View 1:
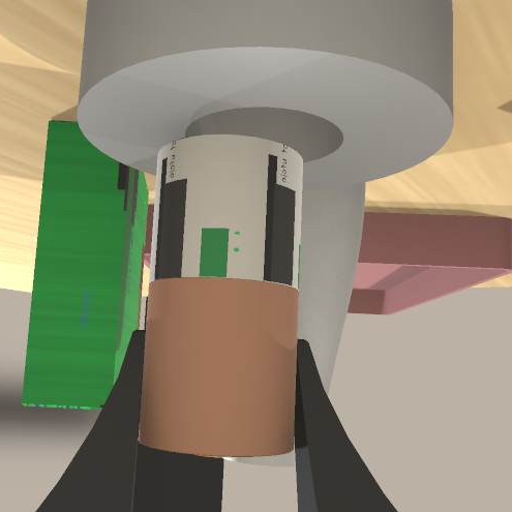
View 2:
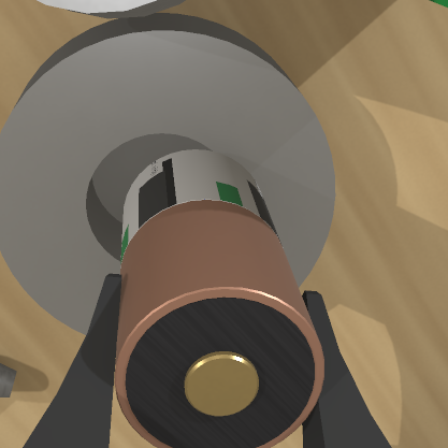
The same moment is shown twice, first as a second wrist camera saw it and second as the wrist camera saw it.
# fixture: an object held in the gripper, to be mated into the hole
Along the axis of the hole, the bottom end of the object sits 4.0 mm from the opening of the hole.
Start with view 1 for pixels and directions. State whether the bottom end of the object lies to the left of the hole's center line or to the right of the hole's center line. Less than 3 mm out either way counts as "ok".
left

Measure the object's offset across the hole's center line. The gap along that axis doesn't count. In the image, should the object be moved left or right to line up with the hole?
Right

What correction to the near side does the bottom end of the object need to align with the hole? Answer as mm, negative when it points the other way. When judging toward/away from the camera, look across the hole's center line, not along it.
-0.4

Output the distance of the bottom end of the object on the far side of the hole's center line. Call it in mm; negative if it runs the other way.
-0.4

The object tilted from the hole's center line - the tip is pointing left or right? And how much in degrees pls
0°
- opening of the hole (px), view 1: (263, 140)
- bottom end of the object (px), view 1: (230, 159)
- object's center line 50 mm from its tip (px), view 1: (215, 445)
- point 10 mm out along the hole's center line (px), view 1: (260, 193)
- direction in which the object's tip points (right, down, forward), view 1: [0.05, -0.99, 0.14]
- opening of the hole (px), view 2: (162, 205)
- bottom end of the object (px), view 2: (194, 215)
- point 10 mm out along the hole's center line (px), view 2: (163, 228)
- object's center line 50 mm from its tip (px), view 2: (221, 381)
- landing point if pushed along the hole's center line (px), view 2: (192, 207)
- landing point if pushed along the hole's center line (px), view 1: (231, 138)

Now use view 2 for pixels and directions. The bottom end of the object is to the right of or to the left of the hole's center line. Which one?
right

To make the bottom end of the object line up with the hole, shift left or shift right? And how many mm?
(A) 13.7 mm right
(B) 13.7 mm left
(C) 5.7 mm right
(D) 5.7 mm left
D
